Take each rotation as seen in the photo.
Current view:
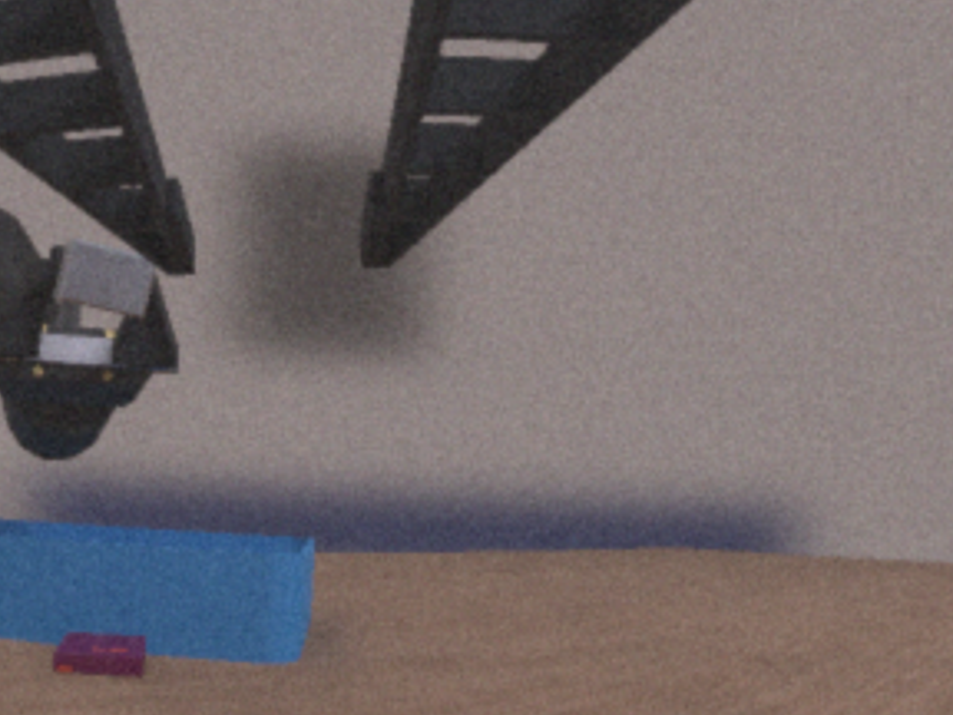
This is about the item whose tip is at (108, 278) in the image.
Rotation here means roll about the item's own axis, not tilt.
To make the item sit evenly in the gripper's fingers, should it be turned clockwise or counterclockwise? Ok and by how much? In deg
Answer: 8 deg counterclockwise
